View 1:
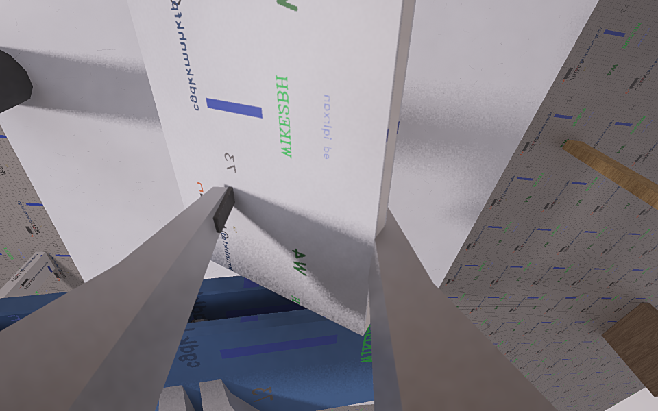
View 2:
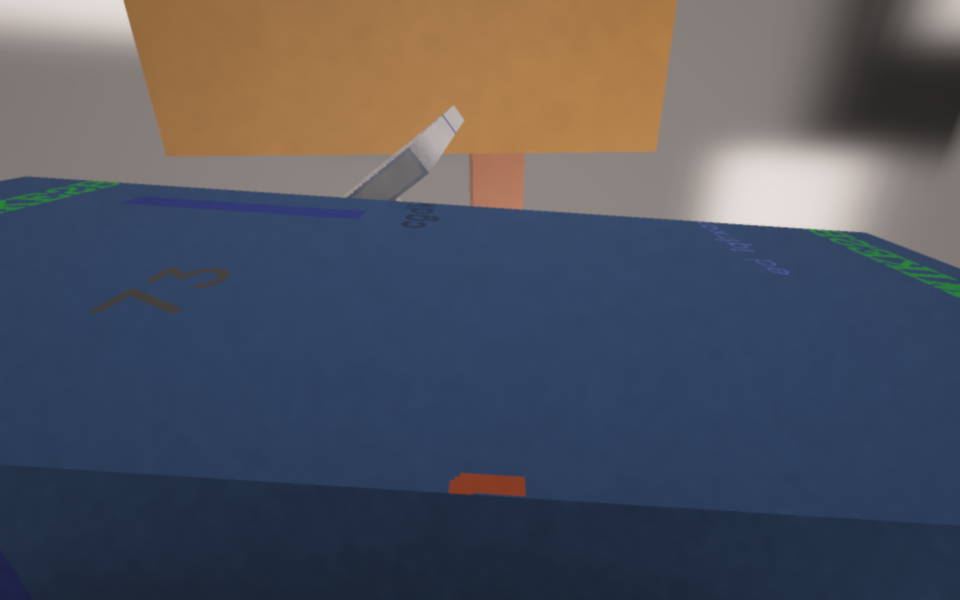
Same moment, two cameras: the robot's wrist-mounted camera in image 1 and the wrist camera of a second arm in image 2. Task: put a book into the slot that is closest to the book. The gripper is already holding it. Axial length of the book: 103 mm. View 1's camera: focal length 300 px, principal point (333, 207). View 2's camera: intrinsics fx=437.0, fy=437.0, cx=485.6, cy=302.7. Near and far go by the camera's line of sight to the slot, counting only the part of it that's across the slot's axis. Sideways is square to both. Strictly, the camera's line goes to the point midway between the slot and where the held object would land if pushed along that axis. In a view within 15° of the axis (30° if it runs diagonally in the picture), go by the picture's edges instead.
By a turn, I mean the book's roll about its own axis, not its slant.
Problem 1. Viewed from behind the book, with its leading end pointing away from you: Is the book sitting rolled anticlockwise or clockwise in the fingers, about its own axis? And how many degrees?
Clockwise, 28°
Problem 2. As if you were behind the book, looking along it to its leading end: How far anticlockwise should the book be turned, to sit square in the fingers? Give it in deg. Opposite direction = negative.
28
